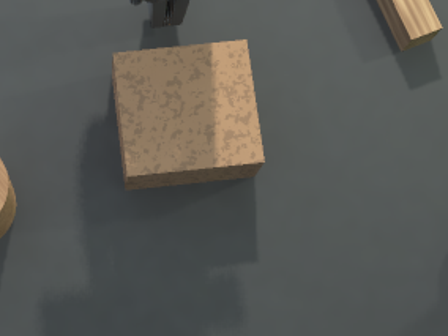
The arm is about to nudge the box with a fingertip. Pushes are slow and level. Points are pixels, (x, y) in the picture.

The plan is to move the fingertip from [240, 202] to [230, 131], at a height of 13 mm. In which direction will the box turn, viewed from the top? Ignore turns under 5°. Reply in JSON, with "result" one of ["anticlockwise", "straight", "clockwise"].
{"result": "anticlockwise"}
